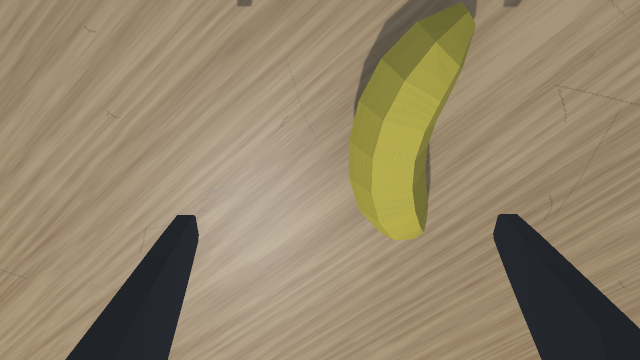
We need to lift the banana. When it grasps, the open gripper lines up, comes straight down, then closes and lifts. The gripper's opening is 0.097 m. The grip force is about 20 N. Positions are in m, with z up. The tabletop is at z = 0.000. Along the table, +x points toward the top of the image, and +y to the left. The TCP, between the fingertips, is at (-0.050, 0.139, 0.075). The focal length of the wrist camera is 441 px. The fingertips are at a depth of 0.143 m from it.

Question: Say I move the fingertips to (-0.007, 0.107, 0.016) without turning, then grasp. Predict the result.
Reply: It slips out of the fingers as they lift.

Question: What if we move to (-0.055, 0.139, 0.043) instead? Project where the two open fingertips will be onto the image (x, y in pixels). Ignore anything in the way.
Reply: (217, 184) and (464, 184)

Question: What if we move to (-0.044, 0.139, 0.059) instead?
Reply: (203, 182) and (483, 181)

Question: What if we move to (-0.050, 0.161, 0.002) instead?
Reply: (186, 129) and (395, 129)

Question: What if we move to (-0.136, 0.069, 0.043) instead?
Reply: (381, 324) and (578, 323)
